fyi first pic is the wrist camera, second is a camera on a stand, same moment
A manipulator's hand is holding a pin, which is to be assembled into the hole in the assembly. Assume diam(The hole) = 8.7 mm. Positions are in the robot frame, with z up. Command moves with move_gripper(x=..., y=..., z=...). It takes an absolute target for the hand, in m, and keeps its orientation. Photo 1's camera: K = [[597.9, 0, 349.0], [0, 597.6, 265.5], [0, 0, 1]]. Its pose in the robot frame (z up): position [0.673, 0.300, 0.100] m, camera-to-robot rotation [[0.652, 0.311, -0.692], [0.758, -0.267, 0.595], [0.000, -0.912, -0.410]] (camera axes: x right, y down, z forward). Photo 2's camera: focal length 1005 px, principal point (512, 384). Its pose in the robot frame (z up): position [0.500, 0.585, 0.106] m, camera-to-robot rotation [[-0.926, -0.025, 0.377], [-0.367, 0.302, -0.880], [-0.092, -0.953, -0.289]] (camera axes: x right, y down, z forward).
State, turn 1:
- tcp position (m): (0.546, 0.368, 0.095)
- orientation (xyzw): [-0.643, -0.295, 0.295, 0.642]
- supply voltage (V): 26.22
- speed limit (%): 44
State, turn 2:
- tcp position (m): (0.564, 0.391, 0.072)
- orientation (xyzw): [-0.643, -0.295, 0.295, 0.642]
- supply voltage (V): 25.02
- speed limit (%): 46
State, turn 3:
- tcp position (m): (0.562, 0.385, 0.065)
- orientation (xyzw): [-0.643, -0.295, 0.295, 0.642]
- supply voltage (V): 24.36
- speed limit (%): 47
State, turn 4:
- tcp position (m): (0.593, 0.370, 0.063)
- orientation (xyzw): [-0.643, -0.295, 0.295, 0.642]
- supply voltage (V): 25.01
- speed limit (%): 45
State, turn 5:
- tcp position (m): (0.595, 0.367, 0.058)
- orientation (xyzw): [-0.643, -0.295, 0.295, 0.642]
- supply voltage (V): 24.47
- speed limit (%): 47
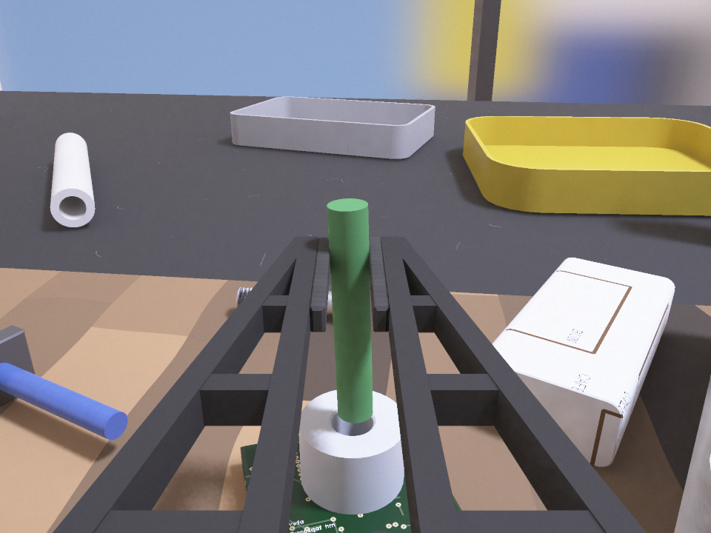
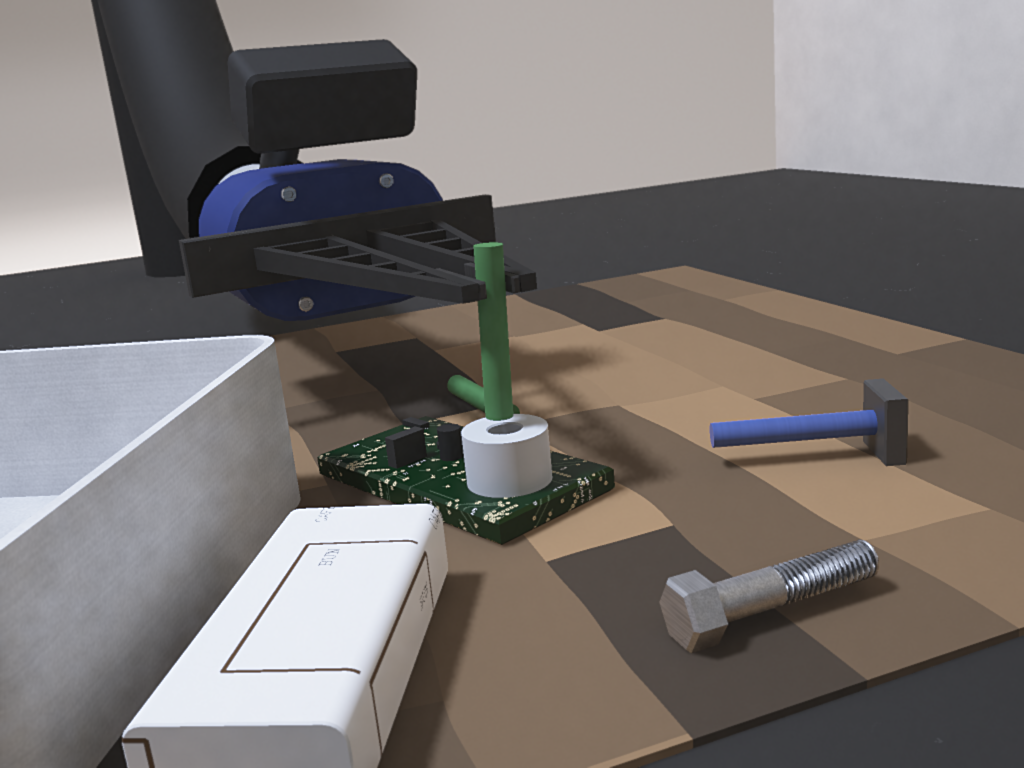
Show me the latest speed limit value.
47%
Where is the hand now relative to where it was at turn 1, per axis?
(0.049, -0.001, -0.037)
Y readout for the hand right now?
0.367 m
